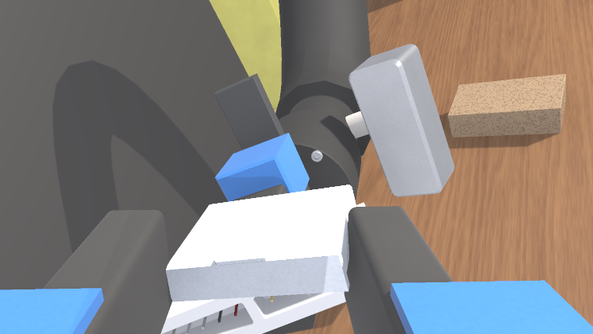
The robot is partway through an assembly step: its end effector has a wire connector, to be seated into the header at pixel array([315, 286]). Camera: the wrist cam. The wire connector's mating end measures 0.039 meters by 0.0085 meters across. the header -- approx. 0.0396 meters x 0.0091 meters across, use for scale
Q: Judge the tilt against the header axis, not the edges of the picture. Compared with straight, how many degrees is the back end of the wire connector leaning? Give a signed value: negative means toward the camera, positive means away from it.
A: +8°
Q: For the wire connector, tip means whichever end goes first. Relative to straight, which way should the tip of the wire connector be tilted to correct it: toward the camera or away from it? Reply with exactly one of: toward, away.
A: away
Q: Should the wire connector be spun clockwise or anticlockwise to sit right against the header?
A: anticlockwise
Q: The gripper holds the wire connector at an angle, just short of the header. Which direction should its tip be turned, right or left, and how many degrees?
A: Left, 16 degrees
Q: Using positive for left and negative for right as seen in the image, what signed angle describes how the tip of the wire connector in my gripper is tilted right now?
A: -16°
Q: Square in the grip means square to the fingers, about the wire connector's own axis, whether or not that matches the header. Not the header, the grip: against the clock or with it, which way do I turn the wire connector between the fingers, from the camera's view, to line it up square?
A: with
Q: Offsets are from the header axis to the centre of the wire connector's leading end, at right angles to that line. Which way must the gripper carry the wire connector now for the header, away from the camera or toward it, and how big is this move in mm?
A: Away from the camera, 33.9 mm.
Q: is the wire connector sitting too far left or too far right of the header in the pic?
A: too far left
